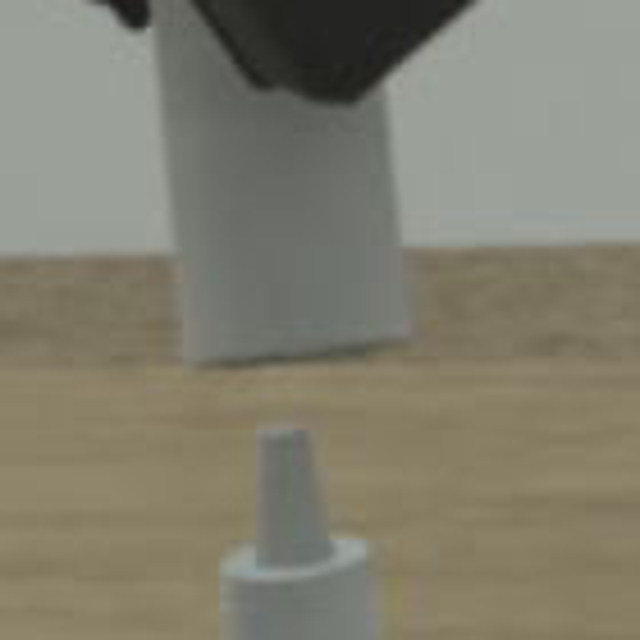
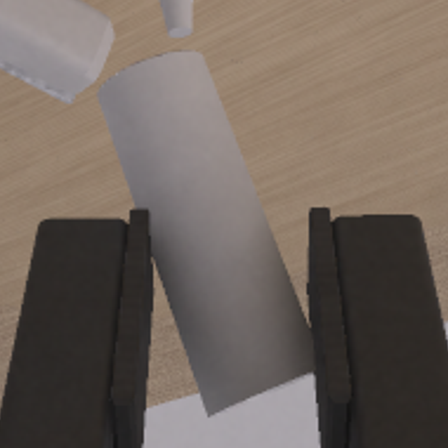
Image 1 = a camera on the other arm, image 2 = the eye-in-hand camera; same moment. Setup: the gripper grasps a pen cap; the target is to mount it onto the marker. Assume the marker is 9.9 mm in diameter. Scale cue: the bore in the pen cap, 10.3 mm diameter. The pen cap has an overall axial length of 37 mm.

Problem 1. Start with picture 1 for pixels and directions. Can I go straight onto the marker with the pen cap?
No. Tilt the pen cap's tail end 15° towards the camera, pivoting on its leading end. Shift the pen cap 1 mm left and 4 mm away from the camera. Then guide it straight on.
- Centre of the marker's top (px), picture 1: x=281, y=429
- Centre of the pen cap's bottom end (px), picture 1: x=299, y=357
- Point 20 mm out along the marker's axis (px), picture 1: x=249, y=98
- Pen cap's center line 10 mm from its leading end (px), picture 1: x=282, y=188
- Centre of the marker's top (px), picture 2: x=180, y=32
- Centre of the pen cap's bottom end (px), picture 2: x=150, y=74
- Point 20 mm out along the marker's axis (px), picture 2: x=199, y=195
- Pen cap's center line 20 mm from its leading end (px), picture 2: x=210, y=237
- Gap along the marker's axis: 5 mm
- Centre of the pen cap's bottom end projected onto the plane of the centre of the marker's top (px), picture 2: x=146, y=36
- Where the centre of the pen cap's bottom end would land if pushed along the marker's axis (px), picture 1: x=307, y=441
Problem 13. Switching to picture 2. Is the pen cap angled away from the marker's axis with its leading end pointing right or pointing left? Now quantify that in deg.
14° left
